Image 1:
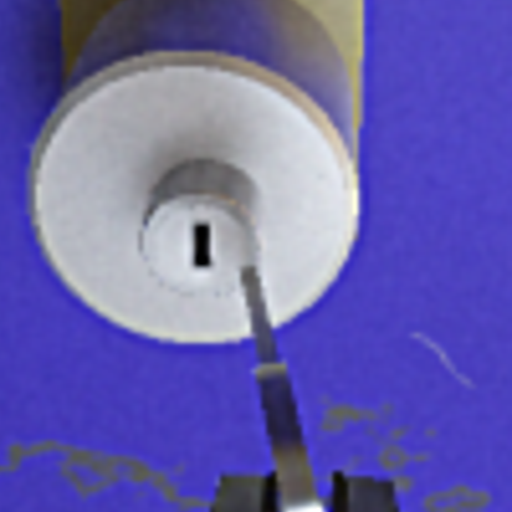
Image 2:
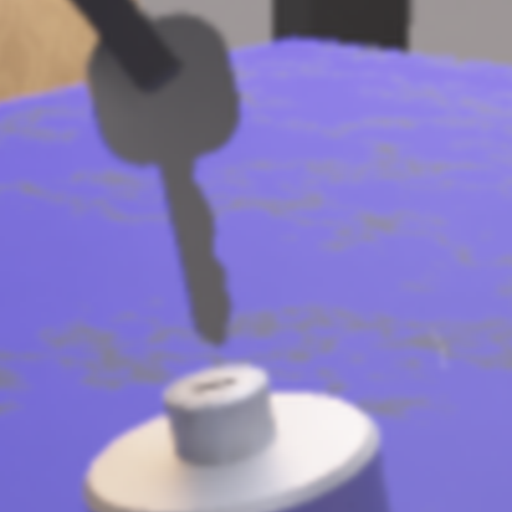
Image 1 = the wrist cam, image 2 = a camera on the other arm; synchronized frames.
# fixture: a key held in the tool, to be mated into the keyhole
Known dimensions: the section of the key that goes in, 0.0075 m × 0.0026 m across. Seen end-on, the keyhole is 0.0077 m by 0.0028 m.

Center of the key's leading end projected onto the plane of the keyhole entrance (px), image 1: (252, 263)
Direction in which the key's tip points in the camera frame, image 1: [-0.16, -0.40, 0.90]
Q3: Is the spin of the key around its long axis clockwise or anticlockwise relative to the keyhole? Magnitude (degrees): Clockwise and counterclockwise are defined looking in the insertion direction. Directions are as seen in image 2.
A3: 11° anticlockwise
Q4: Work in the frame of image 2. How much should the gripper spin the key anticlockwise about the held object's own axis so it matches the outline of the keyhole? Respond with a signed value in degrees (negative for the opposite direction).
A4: -11
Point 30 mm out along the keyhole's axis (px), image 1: (178, 369)
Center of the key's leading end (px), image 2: (220, 345)
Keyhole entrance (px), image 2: (214, 385)
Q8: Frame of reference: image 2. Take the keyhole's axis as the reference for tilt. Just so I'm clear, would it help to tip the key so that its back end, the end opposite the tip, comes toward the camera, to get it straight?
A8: Yes
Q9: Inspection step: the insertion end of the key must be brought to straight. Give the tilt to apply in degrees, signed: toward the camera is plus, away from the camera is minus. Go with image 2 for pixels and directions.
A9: -10°
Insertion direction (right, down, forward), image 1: [0.01, -0.39, 0.92]
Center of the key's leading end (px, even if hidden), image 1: (250, 278)
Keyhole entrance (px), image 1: (201, 246)
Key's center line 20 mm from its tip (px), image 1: (269, 360)
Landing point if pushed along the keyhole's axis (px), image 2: (225, 368)
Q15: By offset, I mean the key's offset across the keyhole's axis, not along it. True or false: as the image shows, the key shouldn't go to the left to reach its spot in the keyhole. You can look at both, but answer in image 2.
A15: False
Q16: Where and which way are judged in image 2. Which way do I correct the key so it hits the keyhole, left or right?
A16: left
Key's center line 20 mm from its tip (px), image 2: (195, 230)
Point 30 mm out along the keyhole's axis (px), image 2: (175, 214)
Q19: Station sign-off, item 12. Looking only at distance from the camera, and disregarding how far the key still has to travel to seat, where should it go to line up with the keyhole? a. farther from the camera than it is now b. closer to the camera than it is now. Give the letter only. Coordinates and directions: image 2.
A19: b
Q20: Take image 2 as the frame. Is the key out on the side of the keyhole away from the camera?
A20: Yes
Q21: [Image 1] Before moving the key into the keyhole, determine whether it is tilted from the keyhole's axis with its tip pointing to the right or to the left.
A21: Left
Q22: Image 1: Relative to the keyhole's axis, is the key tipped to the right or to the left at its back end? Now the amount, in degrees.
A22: 10° right
